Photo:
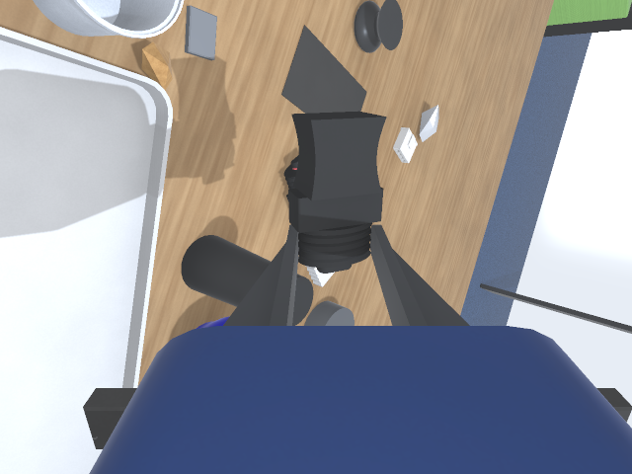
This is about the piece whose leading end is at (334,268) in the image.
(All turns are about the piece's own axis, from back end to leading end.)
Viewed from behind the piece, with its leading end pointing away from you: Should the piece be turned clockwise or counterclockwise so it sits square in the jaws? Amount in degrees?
Clockwise, 21°
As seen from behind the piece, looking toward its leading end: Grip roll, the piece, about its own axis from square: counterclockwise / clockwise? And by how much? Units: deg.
Counterclockwise, 21°
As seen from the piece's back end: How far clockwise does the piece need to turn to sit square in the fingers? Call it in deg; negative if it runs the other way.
21
